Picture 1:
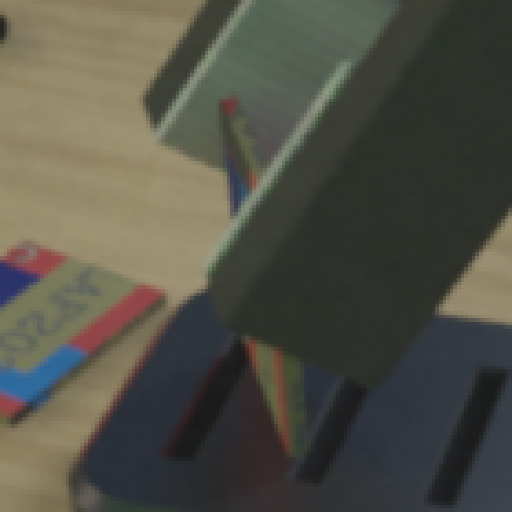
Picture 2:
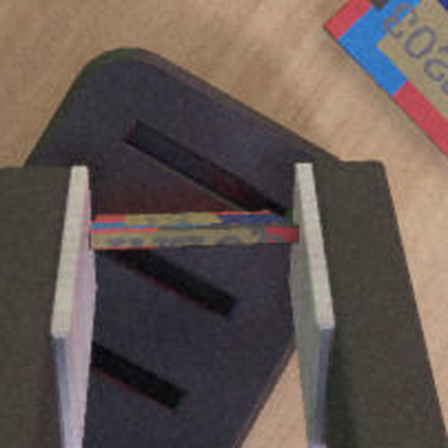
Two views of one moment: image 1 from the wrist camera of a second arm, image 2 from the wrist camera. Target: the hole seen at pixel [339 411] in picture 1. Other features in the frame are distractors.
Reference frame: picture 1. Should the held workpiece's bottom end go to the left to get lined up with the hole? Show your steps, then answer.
Leading end at [275, 396], hole at [339, 411]
Gap along the axis ≈ 0.4 mm
Pushed straight in, it lands at [275, 399]
Its miss has a component of 63.7 px to the left
Scale that way ≈ 8.89 px/mm
Offset = 63.7 / 8.89 = 7.2 mm
Final answer: no

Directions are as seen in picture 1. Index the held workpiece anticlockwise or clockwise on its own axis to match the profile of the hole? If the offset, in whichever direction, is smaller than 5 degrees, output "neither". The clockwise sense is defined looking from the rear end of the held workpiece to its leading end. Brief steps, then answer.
Across its leading end, its midline runs from [266, 397] to [284, 394]
Matched to the hole, that would run from [266, 394] to [284, 397]
So it's rolled about 31° anticlockwise
Final answer: clockwise

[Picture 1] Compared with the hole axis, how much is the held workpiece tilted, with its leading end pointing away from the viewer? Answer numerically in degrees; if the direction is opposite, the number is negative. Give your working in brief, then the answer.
Leading end at [275, 396]
30 mm back along its center line: [252, 165]
If it were straight, that would be at [266, 166]
The difference has a component of 1.8 px away from the viewer
At about 4.86 px/mm, that's 1.8 / 4.86 = 0.4 mm
Its rear end leans asin(0.4 / 30) = 1° that way, so its leading end points toward the viewer
Final answer: -1

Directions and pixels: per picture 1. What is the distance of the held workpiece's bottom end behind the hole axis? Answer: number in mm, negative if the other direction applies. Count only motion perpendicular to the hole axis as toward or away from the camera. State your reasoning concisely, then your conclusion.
Leading end at [275, 396], hole at [339, 411]
Gap along the axis ≈ 0.4 mm
Pushed straight in, it lands at [275, 399]
Its miss has a component of 14.6 px away from the viewer
Scale that way ≈ 5.3 px/mm
Offset = 14.6 / 5.3 = 2.8 mm
Final answer: 2.8

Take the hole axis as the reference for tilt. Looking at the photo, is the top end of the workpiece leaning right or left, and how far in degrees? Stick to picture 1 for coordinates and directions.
Left, 3°

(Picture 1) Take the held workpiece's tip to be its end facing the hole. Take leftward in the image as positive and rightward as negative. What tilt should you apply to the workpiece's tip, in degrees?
3°
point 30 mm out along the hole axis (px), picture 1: [335, 182]
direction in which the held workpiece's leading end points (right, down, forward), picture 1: [0.05, 0.82, 0.58]
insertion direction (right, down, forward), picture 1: [0.00, 0.81, 0.58]
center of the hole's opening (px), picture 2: [154, 266]
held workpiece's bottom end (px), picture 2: [184, 220]
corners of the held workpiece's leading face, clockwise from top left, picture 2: [97, 215], [268, 211], [268, 225], [97, 230]
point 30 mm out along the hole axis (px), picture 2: [153, 304]
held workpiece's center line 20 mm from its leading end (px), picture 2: [190, 230]
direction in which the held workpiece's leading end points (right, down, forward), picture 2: [-0.14, 0.09, 0.99]
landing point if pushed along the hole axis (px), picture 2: [184, 220]
